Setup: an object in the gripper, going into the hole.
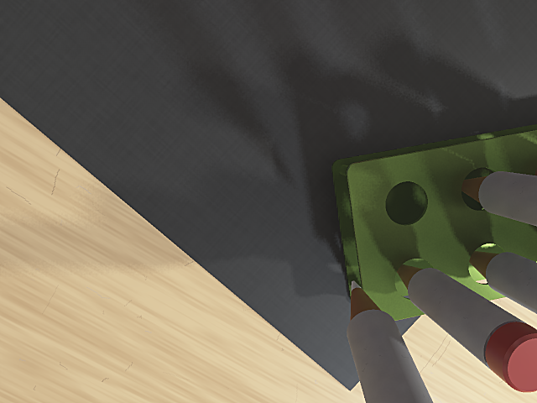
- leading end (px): (353, 282)
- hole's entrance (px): (406, 203)
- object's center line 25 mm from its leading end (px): (365, 313)
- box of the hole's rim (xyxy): [385, 181, 427, 225]
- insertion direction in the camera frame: [-0.12, -0.15, 0.98]
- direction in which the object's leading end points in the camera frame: [0.00, -0.32, 0.95]
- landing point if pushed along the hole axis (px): (351, 280)

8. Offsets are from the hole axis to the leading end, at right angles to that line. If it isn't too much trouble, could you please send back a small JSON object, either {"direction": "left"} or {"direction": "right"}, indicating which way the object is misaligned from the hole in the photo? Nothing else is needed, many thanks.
{"direction": "left"}

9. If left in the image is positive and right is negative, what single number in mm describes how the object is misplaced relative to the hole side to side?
+24.5 mm

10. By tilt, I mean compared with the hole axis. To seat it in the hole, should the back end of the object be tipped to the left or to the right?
right

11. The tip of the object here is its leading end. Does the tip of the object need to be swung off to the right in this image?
No.

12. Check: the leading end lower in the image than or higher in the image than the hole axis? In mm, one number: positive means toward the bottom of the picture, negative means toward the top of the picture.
35.0

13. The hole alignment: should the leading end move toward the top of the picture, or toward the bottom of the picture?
up

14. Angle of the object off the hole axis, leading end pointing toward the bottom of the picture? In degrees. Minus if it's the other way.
-9.9
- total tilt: 11.9°
